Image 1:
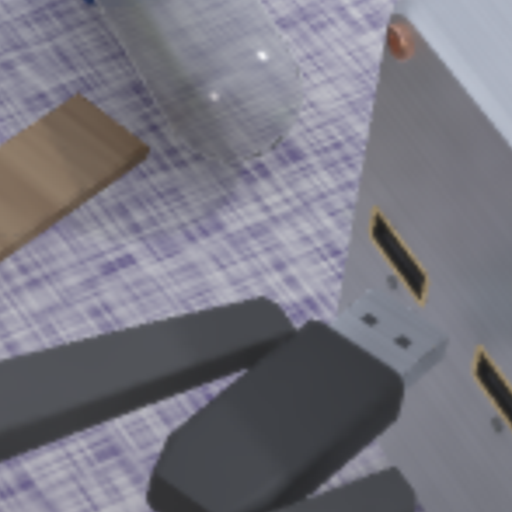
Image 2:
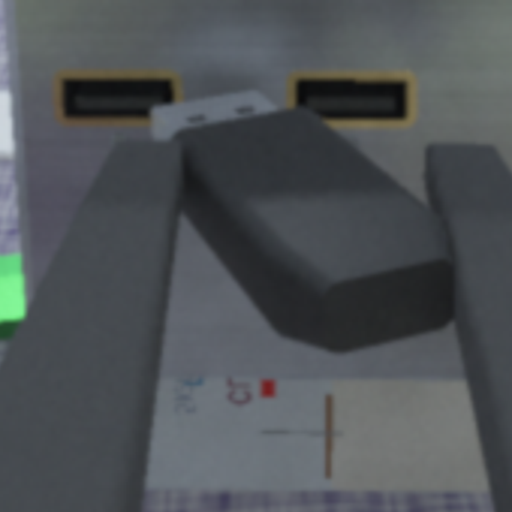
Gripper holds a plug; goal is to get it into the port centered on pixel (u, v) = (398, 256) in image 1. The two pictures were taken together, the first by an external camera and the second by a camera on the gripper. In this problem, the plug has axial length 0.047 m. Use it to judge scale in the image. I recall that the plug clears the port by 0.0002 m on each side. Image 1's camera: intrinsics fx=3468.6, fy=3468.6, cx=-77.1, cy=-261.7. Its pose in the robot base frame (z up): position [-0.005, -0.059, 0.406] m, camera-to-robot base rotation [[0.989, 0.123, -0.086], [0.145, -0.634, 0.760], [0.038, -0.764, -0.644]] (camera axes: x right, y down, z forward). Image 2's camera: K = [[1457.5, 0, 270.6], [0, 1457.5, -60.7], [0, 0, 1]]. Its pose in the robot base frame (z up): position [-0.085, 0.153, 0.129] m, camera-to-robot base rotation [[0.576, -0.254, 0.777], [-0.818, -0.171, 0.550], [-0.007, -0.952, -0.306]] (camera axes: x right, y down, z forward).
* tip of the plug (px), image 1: (409, 321)
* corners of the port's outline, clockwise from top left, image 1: (376, 210), (425, 276), (420, 301), (372, 235)
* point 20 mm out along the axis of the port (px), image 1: (266, 302)
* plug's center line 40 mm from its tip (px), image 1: (217, 484)
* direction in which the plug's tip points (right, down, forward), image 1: [0.67, -0.39, 0.63]
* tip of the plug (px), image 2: (205, 117)
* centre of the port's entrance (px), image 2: (118, 98)
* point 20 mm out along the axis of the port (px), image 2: (91, 182)
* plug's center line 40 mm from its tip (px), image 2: (356, 271)
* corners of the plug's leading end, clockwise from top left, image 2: (150, 107), (257, 88), (259, 127), (153, 147)
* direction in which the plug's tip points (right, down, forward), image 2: [-0.35, -0.20, 0.91]
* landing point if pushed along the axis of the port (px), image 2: (208, 101)
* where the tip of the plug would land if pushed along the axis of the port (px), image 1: (438, 311)
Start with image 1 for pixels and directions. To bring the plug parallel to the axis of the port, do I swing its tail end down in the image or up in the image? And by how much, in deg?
up, 15 degrees
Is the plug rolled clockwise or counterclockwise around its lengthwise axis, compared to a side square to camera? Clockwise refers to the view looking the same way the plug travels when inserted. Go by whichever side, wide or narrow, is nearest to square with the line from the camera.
counterclockwise
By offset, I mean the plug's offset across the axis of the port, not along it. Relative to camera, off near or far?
Near
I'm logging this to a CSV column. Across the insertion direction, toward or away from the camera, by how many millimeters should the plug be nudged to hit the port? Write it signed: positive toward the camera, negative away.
-5.4
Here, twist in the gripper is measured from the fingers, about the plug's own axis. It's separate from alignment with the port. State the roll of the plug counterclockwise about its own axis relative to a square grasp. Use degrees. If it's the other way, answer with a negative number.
4
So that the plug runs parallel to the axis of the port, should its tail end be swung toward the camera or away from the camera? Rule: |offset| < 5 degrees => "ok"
away
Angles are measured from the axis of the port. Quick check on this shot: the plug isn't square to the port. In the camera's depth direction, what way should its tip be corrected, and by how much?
Toward the camera, 17°
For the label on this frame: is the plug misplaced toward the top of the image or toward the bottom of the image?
Bottom
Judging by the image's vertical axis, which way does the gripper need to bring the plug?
Up
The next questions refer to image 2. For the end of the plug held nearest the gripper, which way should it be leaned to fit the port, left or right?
left
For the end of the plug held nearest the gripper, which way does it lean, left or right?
right
